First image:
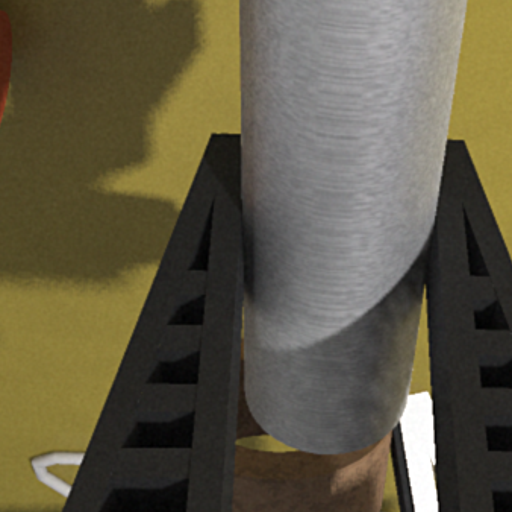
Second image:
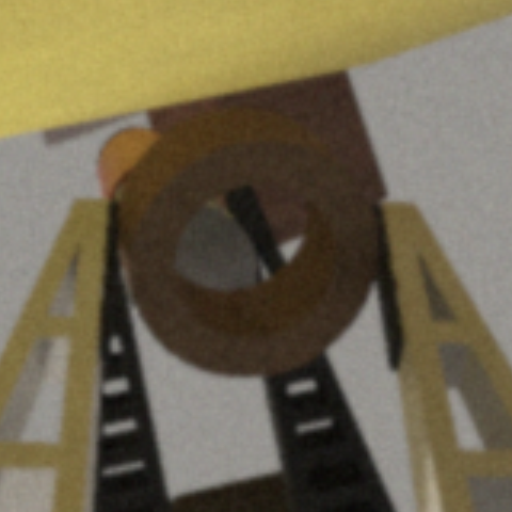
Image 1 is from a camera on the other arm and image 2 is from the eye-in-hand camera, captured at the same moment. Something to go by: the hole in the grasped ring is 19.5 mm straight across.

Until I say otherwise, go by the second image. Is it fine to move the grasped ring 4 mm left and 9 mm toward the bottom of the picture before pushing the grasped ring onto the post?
Not yet. Swing the grasped ring's back end 5.2° left and 14.6° toward the top of the picture, pivoting on its leading end. Then make that move, and slide it straight on.
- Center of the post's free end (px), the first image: [327, 386]
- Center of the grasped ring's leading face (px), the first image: [275, 401]
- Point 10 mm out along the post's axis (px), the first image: [323, 438]
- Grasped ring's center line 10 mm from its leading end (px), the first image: [271, 463]
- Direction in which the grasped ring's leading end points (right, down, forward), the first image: [0.10, -0.86, -0.50]
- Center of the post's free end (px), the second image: [190, 271]
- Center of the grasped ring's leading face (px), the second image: [232, 219]
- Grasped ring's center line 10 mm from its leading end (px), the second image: [250, 251]
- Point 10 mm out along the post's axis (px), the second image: [197, 285]
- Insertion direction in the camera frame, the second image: [-0.06, 0.00, 1.00]
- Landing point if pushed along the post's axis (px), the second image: [220, 205]
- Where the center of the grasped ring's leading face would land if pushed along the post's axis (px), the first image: [276, 331]
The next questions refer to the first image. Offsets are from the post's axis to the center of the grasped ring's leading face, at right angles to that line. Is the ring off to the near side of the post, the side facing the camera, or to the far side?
far
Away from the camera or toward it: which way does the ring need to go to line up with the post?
toward
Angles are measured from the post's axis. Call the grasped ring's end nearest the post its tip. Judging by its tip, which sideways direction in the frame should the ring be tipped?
Left
